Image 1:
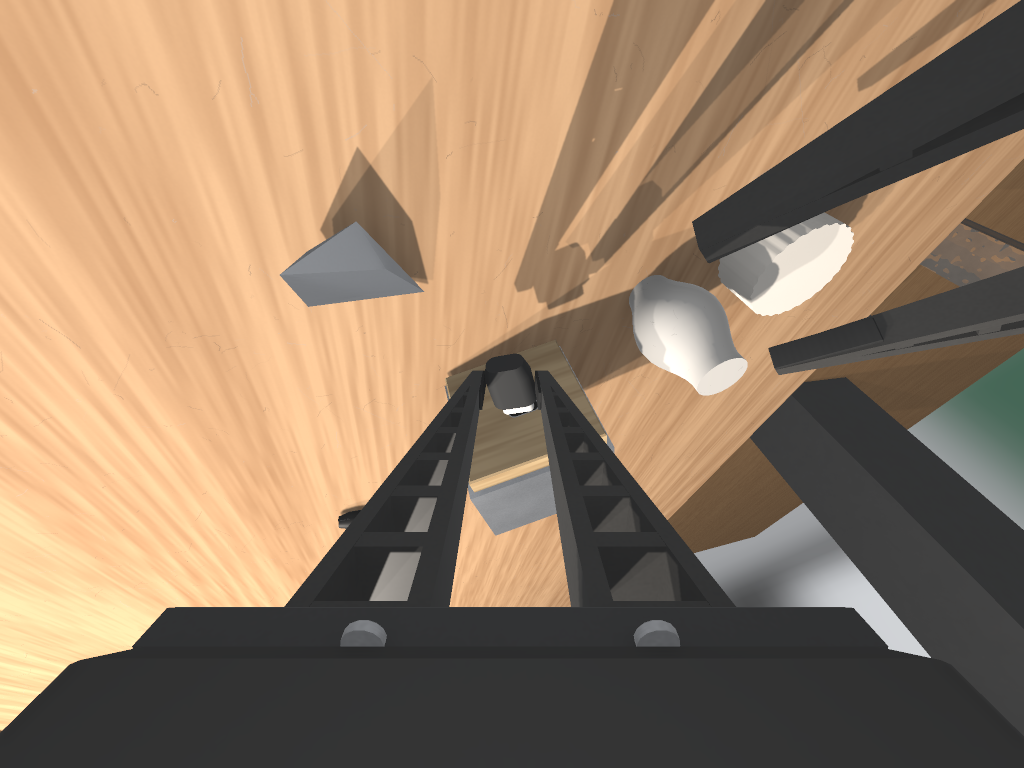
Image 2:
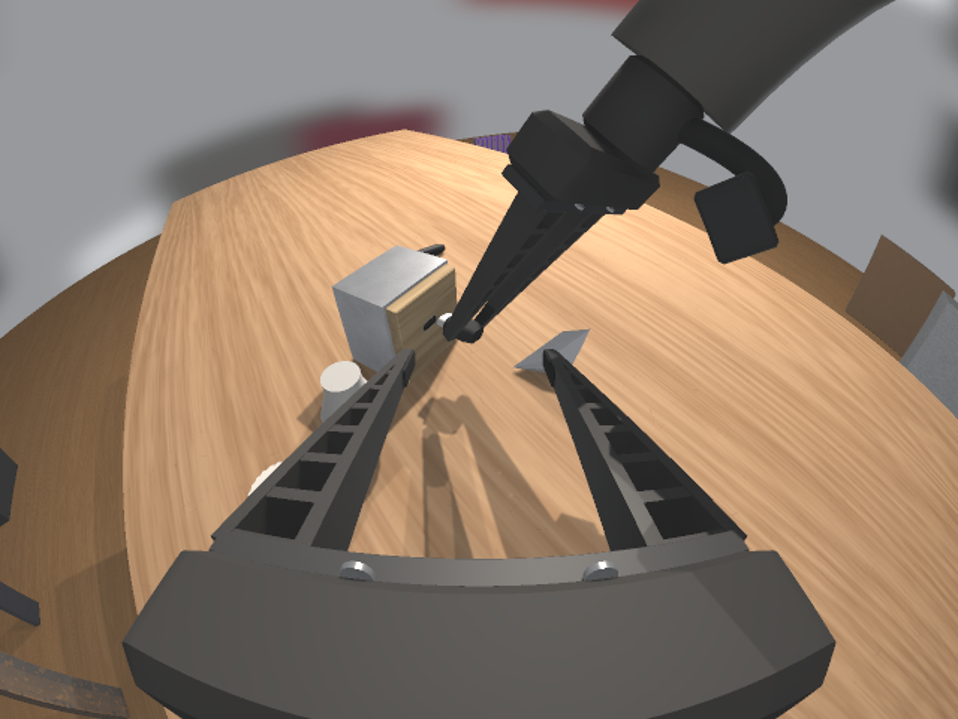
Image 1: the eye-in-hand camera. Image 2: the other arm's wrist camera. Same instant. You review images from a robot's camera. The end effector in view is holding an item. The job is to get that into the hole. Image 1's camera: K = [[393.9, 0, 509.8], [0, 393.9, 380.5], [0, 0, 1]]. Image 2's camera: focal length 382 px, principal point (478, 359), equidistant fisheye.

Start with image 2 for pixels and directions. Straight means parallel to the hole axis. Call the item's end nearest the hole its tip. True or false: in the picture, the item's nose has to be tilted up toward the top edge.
False
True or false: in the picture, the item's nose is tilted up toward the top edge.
True
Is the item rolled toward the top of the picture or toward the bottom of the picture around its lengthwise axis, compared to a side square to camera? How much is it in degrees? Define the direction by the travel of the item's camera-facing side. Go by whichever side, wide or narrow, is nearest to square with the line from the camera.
Unclear from this view: somewhere between 13.0° down and 47.0° down. A closer look or another angle would help.
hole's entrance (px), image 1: (523, 407)
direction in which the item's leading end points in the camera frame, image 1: [0.22, 0.68, 0.70]
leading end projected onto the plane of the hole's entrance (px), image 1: (522, 420)
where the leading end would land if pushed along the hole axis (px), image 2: (431, 313)
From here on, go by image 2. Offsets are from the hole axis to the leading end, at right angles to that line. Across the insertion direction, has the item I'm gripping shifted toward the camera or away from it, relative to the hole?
It has shifted toward the camera.
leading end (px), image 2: (443, 318)
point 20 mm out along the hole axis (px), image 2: (453, 333)
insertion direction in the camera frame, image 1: [0.19, 0.62, 0.76]
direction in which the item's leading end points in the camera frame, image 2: [-0.84, -0.43, 0.32]
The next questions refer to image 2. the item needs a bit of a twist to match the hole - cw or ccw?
ccw
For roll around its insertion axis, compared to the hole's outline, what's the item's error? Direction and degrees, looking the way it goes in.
Clockwise 15.1°
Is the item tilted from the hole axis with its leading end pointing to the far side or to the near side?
near side
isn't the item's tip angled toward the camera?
yes
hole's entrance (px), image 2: (430, 323)
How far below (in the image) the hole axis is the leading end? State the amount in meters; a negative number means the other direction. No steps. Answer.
-0.0061
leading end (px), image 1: (518, 407)
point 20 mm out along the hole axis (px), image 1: (515, 381)
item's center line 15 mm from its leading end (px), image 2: (461, 327)
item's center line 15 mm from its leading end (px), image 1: (511, 384)
